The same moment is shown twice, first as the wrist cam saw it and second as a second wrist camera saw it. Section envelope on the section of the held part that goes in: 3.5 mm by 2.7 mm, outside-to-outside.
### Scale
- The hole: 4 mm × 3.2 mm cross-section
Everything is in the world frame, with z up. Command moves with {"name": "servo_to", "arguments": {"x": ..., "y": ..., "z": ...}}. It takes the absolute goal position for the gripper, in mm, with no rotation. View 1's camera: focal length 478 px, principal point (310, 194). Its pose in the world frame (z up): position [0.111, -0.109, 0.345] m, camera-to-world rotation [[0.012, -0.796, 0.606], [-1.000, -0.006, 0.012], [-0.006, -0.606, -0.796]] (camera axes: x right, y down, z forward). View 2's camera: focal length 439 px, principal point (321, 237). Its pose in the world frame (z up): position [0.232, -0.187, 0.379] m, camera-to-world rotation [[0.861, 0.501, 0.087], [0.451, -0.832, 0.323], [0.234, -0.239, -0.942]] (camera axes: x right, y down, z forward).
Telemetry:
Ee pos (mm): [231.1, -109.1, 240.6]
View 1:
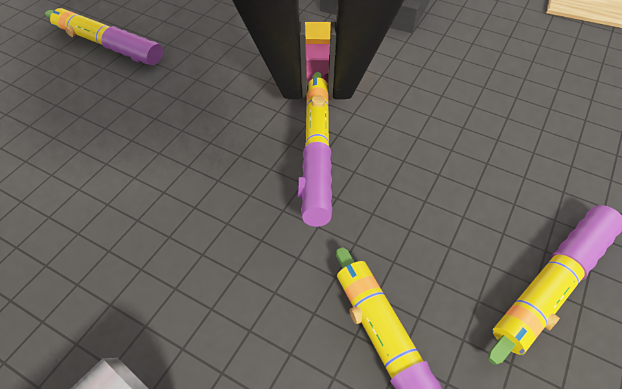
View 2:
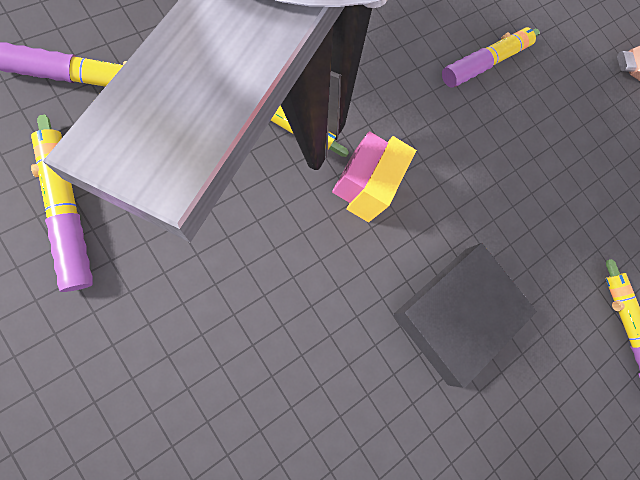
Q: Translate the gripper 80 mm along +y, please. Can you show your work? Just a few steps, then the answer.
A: Now at [231.1, -109.1, 240.6]
Move by [0.0, 80.0, 0.0]
x: 231.1 + 0.0 = 231.1
y: -109.1 + 80.0 = -29.1
z: 240.6 + 0.0 = 240.6
Final answer: {"name": "servo_to", "arguments": {"x": 231.1, "y": -29.1, "z": 240.6}}
